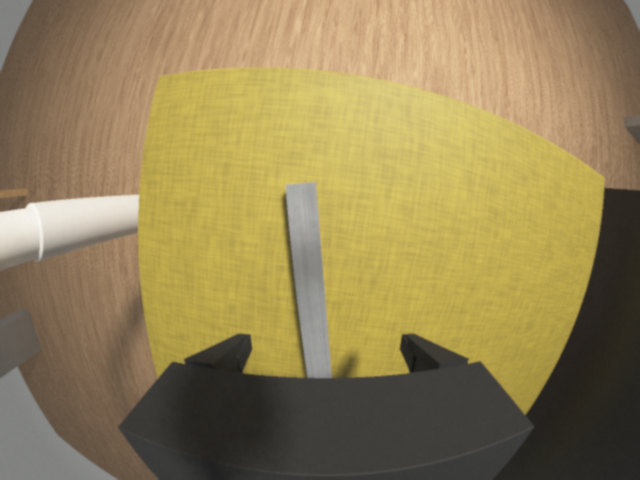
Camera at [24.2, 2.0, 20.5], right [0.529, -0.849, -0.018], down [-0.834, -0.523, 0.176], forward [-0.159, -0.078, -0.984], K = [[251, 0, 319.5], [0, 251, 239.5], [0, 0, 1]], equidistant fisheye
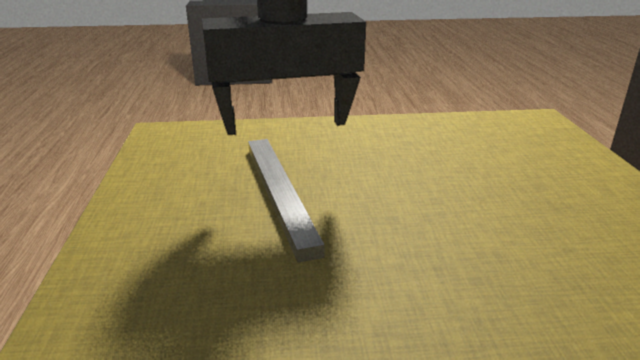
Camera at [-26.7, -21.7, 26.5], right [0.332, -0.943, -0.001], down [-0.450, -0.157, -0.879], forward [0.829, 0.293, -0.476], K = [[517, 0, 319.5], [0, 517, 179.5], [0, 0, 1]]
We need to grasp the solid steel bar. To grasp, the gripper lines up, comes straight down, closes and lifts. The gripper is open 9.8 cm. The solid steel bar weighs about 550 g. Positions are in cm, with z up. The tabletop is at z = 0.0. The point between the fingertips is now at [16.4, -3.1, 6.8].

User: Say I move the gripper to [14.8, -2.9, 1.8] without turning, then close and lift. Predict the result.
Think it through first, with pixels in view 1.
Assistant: Open fingertips: [257, 322] and [371, 323]
Their height above the table: 1.8 cm
Way in: clear.
Between the pads: nothing. They close 0.4 cm short of it.
Answer: The fingers miss it, and close on air.
